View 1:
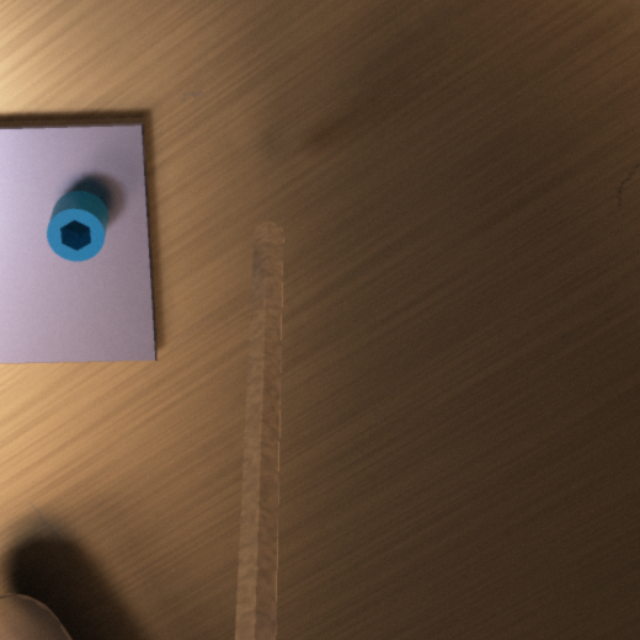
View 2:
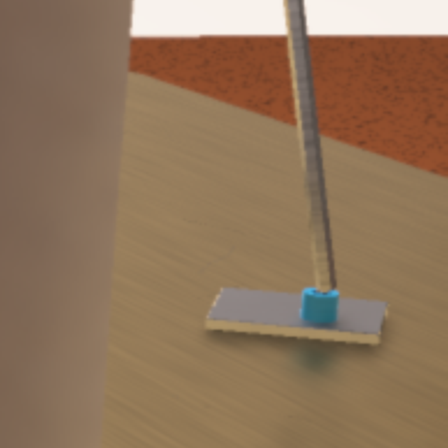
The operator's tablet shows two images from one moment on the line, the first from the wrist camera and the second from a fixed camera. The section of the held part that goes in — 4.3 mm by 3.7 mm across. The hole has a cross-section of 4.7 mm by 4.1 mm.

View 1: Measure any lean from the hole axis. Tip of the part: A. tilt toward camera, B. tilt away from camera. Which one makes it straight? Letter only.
B
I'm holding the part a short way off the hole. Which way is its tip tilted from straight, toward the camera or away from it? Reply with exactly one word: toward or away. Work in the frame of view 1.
toward
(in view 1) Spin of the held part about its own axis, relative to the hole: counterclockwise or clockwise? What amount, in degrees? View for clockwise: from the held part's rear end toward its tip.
0.0 degrees
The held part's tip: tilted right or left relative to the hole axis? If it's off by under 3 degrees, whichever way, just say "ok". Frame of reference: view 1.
ok
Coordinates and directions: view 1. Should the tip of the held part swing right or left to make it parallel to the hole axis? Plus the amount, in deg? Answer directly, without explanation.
0.8 degrees left
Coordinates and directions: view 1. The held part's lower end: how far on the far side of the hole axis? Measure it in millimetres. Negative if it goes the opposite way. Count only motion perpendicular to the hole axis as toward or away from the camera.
-6.5
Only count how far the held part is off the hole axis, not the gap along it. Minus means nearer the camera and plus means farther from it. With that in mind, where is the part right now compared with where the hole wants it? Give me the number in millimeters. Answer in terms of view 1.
-6.5 mm
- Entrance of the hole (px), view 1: [75, 235]
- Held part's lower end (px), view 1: [269, 232]
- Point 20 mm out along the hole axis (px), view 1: [58, 304]
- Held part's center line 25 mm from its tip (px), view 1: [264, 358]
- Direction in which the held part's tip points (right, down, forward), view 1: [0.06, -0.58, 0.81]
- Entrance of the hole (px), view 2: [321, 292]
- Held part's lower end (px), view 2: [326, 290]
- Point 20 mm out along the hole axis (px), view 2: [327, 205]
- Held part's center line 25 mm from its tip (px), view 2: [313, 177]
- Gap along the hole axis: 6.5 mm
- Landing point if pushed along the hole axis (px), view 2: [324, 319]
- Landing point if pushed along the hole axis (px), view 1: [268, 212]
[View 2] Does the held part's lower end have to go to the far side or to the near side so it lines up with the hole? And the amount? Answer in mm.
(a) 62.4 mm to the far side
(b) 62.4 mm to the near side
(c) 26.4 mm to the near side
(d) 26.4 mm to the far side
d
